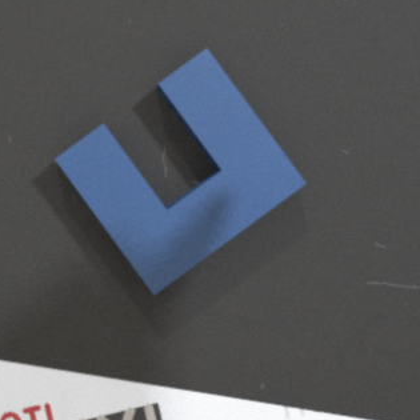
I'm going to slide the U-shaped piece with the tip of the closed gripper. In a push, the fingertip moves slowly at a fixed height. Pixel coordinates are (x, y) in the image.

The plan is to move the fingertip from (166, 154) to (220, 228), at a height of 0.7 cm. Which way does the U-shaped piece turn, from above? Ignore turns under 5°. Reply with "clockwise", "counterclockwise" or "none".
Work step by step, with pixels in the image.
In the image, it goes mostly down.
The center of mass is at (184, 178).
The push's line passes through the center of mass.
Pushing down, through the center of mass, slides it with almost no turn.
Answer: none
